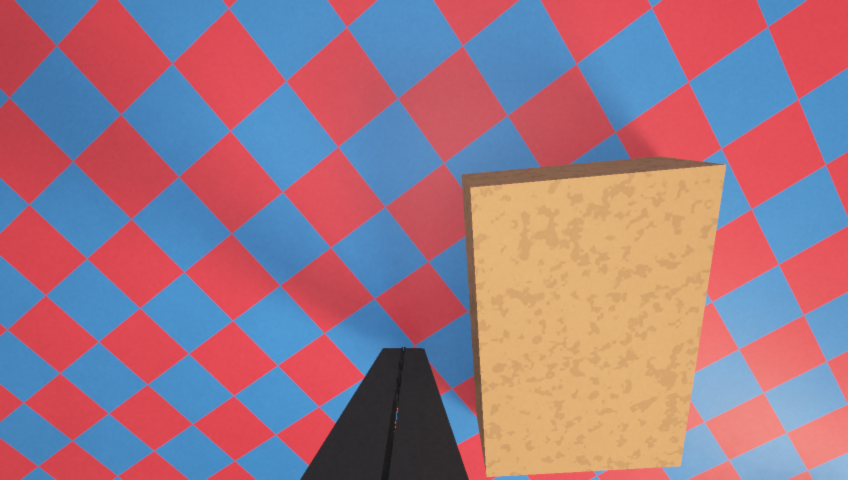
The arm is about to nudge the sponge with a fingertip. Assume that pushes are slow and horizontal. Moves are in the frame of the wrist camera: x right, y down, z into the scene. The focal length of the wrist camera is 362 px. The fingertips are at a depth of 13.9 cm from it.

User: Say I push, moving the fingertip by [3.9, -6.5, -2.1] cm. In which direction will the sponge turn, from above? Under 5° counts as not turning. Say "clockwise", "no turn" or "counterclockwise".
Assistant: clockwise

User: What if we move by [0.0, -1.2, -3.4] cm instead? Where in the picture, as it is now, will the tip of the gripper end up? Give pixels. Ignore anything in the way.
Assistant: [397, 348]
